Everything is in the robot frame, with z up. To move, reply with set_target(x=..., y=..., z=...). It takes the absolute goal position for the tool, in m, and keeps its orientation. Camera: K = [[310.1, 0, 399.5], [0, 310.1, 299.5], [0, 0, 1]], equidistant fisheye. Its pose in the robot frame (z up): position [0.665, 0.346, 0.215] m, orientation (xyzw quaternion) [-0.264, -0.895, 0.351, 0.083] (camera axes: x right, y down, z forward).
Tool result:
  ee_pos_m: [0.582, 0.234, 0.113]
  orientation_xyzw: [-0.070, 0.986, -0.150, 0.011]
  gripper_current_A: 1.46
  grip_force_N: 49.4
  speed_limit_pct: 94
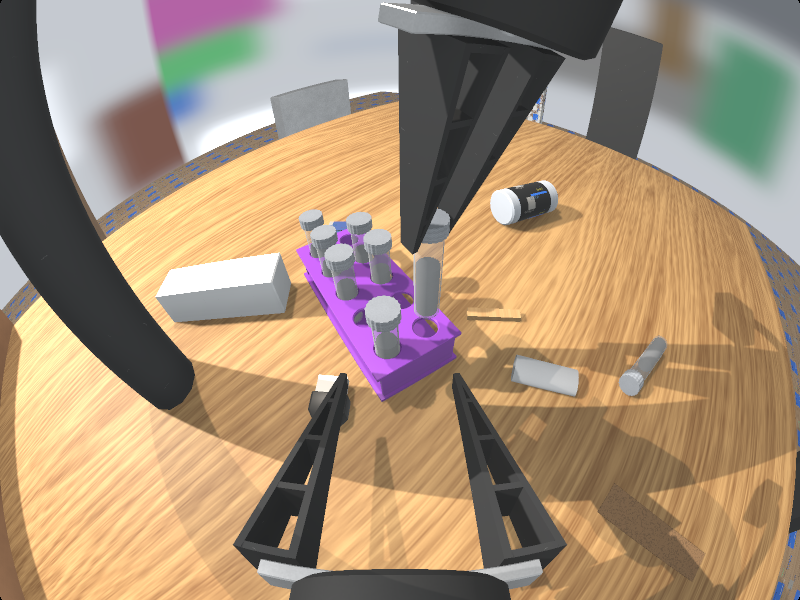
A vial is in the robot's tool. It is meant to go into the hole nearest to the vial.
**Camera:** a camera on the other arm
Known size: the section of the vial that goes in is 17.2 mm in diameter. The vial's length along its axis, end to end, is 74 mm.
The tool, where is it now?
[0.582, 0.234, 0.113]
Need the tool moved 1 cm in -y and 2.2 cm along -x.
set_target(x=0.560, y=0.224, z=0.113)
